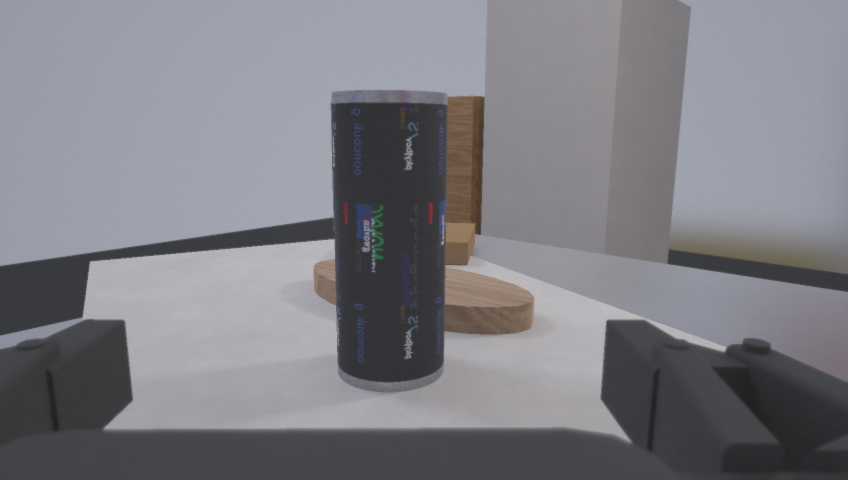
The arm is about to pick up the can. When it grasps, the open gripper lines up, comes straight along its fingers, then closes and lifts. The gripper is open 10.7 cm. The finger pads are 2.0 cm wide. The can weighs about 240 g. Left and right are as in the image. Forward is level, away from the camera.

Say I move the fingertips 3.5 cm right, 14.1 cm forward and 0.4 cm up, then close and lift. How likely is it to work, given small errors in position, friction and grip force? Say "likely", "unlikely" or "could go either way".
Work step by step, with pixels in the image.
Open fingertips: [357, 230] and [584, 231]
Their height above the table: 7.1 cm
Way in: a finger hits the can at [354, 257].
Answer: unlikely
